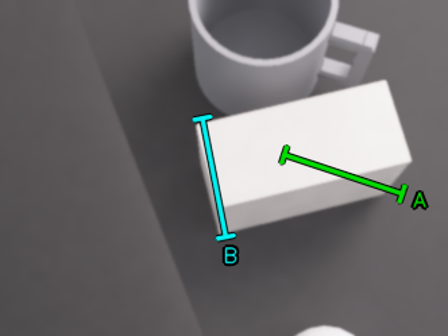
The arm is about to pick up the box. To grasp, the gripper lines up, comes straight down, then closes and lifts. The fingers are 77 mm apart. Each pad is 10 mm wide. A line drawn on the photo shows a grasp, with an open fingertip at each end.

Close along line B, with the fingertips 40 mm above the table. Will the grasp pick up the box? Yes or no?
Yes
